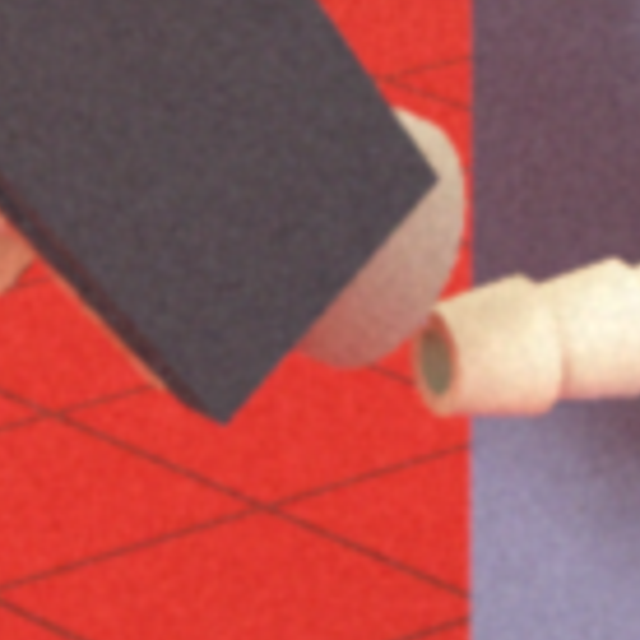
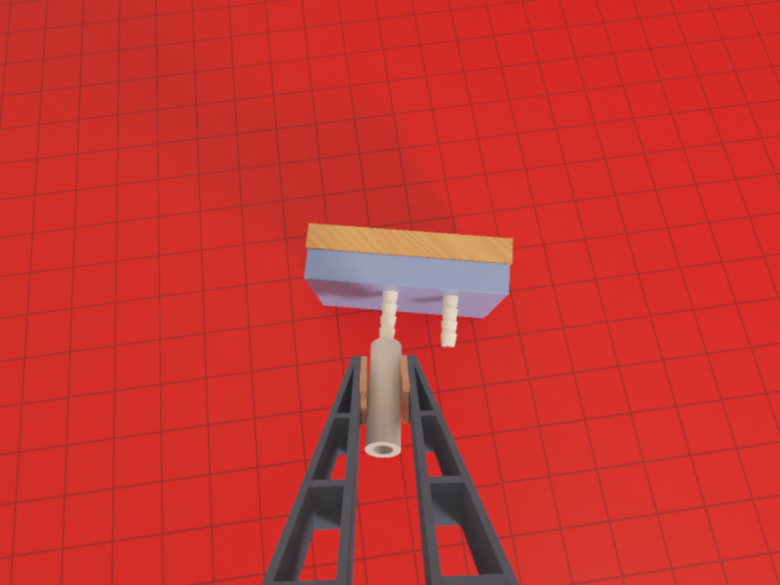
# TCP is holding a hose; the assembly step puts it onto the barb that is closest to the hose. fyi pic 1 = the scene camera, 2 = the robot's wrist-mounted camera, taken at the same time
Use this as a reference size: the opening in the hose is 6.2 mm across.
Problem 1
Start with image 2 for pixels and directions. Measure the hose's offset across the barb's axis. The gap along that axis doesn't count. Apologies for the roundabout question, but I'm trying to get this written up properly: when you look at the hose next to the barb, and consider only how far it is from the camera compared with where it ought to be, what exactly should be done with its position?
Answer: Move it farther from the camera
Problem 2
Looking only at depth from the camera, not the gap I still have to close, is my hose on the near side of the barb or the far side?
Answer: It's on the near side.
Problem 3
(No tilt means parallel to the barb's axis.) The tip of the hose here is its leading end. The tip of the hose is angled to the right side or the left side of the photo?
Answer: It is angled to the left side.
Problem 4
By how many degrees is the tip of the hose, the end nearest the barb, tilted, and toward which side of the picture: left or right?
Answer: 2.5° to the left
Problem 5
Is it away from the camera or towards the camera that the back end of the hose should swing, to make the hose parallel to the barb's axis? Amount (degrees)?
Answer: away, 29.0°
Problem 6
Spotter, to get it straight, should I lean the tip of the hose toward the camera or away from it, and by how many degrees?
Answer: Toward the camera, 29.0°
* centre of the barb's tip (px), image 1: (435, 361)
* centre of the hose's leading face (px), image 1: (382, 246)
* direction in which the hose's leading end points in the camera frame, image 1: [0.71, 0.22, 0.67]
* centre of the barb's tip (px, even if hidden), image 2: (386, 340)
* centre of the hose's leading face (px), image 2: (386, 345)
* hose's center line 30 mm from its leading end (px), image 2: (383, 425)
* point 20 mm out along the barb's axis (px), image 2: (381, 396)
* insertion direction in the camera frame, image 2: [0.08, -0.97, 0.24]
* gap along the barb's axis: 0.0026 m
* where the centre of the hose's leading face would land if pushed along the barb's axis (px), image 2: (386, 338)
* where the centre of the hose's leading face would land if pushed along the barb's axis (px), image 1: (437, 237)
